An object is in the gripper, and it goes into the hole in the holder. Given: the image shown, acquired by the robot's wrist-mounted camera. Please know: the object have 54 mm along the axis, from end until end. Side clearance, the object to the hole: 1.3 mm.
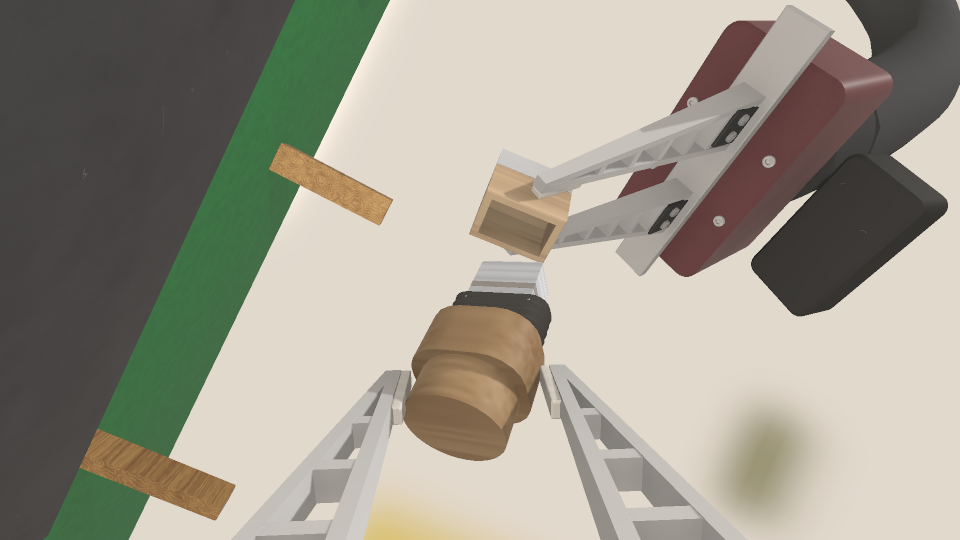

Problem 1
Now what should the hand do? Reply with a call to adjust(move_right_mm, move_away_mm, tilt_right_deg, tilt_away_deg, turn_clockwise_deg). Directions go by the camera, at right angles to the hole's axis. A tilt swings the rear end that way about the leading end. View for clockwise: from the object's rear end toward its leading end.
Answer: adjust(-3.8, -4.7, 6, -1, 32)
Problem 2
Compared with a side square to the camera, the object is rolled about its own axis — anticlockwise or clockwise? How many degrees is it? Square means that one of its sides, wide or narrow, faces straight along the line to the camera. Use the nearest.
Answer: anticlockwise, 27.3°
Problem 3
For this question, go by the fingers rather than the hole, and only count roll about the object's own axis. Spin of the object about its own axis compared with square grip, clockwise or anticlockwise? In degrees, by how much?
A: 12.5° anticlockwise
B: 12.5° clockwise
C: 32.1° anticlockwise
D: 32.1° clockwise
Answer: A
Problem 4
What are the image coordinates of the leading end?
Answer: (516, 275)
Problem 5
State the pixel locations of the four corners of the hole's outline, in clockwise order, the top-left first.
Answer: (491, 199), (556, 225), (538, 256), (477, 232)
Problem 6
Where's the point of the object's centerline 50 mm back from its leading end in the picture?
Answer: (459, 413)
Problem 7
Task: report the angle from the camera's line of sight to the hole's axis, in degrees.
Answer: 38.3°
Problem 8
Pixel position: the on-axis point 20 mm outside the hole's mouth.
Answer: (504, 270)
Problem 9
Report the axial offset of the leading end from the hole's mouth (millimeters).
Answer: 15.7 mm
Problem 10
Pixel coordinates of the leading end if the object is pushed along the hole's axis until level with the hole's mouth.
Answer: (524, 243)
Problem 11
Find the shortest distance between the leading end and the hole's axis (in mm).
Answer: 6.1 mm
